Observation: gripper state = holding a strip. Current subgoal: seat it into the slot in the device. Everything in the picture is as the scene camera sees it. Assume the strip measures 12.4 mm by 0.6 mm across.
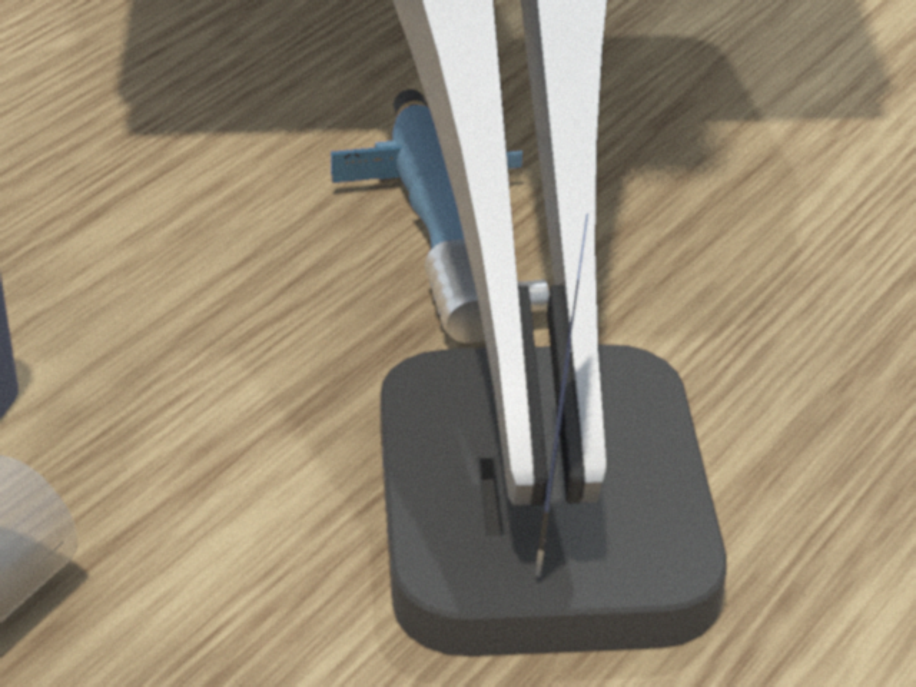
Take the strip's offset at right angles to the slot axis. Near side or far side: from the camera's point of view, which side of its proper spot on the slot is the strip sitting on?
Near side
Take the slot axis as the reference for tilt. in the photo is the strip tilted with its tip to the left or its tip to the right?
left
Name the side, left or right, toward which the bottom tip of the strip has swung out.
left
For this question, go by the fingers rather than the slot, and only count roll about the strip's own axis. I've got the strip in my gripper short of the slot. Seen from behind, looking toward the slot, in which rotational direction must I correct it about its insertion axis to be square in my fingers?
Counter-clockwise
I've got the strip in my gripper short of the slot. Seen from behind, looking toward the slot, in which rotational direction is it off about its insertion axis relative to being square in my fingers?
Clockwise
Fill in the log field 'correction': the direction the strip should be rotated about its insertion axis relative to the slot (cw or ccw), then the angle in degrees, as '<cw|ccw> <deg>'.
ccw 12
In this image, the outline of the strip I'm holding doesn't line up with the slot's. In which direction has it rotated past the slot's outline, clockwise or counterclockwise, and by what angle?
Clockwise, 12°.
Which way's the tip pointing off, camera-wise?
Toward the camera.
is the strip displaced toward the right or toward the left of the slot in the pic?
toward the right
